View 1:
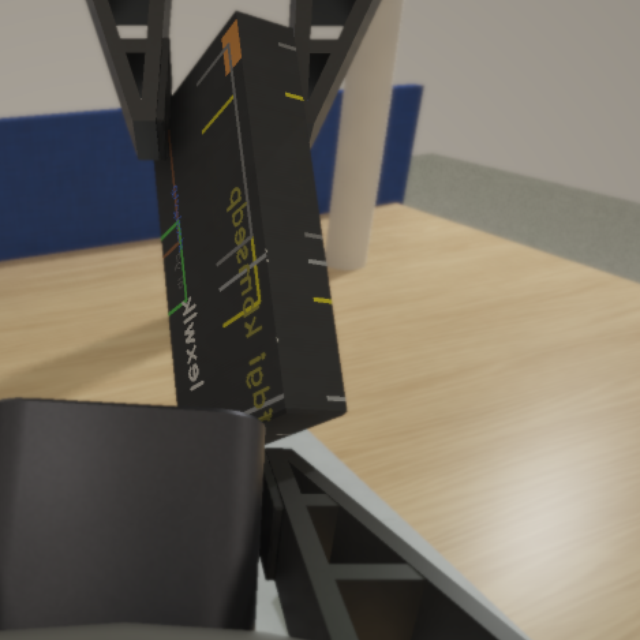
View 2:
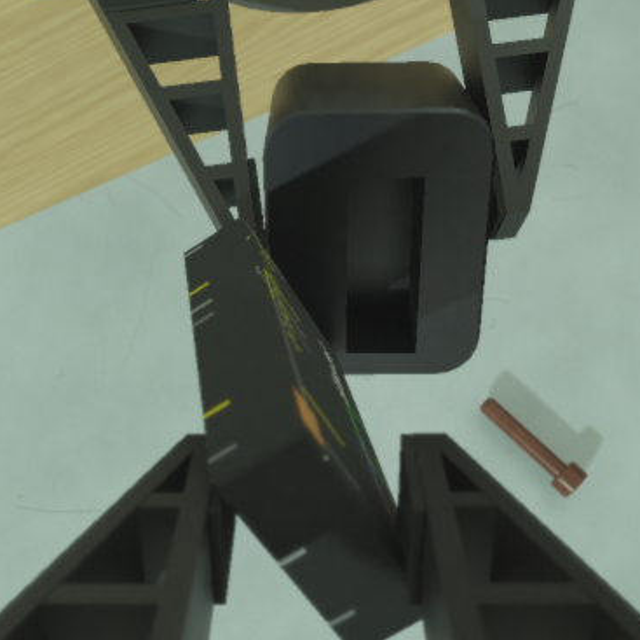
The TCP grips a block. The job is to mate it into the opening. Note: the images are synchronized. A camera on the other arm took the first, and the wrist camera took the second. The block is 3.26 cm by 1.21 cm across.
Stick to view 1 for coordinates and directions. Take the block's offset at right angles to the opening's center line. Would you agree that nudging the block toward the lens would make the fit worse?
No
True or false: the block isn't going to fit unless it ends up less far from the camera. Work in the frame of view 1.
True
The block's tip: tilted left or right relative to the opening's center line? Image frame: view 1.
right
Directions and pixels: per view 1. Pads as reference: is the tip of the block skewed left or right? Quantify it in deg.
9 degrees right
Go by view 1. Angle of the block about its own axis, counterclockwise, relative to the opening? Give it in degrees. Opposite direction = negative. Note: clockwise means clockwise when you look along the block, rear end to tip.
+30
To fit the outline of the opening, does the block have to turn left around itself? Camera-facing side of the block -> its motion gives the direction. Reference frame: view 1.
yes
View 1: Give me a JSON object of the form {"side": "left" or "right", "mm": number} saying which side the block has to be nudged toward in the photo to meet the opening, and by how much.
{"side": "left", "mm": 22}
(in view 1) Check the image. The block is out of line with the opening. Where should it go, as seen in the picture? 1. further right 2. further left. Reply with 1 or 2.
2
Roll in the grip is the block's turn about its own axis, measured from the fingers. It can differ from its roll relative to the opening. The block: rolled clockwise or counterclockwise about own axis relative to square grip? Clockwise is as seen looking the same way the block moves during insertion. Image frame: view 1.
counterclockwise
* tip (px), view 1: (257, 437)
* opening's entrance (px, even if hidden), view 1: (128, 444)
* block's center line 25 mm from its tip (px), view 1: (241, 303)
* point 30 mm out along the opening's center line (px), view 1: (141, 279)
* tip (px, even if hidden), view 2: (262, 304)
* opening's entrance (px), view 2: (383, 269)
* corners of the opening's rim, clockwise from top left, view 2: (348, 178), (425, 177), (415, 352), (345, 353)
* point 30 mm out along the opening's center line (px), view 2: (396, 343)
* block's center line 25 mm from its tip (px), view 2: (280, 368)
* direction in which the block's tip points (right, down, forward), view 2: [-0.14, -0.48, 0.86]
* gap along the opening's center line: 4 mm
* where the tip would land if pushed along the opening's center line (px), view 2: (263, 296)
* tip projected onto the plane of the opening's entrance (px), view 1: (256, 458)
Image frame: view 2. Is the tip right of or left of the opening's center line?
left
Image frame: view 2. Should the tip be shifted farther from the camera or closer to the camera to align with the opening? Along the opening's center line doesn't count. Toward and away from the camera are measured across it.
closer
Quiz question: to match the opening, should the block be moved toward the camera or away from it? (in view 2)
Toward it
